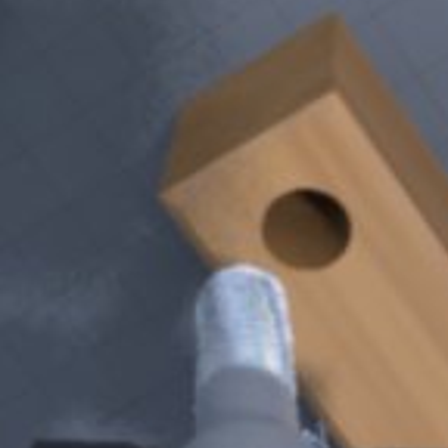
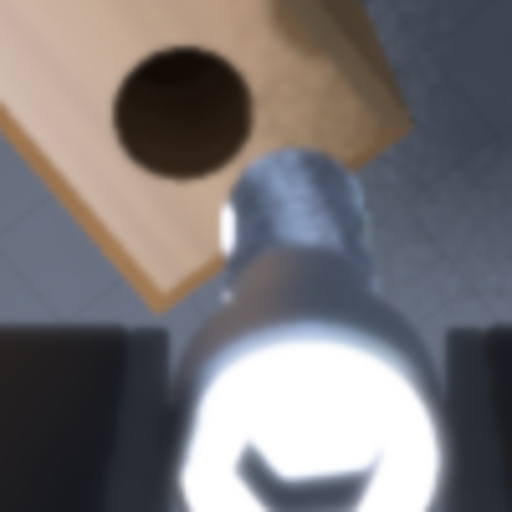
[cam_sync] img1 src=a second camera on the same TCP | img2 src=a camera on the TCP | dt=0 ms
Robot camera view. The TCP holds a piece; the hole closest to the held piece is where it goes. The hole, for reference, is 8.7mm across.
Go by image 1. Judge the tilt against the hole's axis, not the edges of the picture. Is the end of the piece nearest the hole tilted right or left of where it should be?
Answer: left
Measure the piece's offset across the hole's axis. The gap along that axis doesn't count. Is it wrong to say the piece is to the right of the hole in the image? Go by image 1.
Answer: Yes
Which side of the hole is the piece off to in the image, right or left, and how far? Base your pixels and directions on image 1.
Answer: Left, 5.3 mm
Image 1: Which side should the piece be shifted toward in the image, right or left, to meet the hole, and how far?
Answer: Right, 5.3 mm
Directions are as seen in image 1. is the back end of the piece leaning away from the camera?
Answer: yes
